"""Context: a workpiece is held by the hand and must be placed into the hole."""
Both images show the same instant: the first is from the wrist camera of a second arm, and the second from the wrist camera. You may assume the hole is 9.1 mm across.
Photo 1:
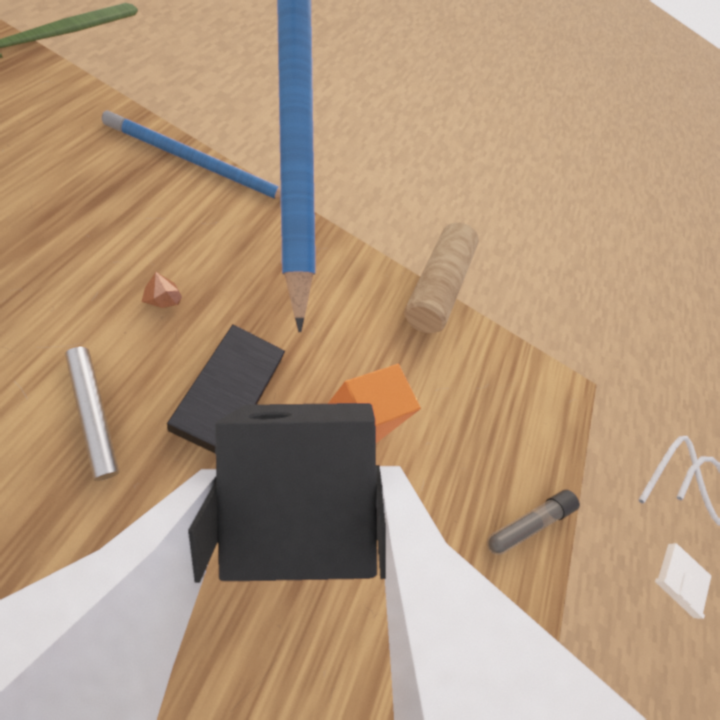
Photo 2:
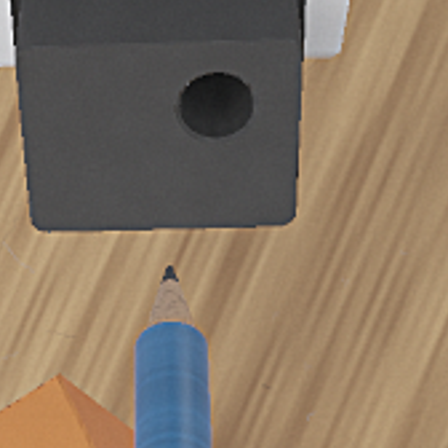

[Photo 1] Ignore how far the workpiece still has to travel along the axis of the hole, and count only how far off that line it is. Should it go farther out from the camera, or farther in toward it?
Farther in toward the camera, 8 mm.

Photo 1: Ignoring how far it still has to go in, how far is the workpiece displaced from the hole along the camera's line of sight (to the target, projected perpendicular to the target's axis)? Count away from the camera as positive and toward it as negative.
+8 mm

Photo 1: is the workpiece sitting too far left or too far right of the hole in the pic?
too far right

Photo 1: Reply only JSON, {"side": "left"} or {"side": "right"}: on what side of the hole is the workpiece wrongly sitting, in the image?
{"side": "right"}
